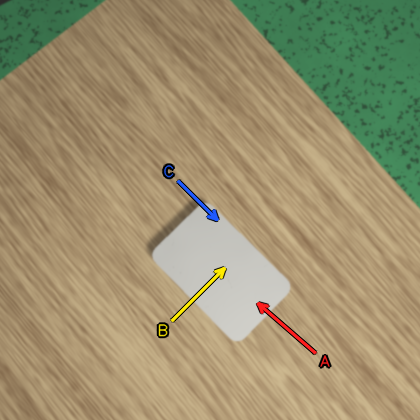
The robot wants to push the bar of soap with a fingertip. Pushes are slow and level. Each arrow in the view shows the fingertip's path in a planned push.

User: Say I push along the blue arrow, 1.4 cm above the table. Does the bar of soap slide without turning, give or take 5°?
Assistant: No.
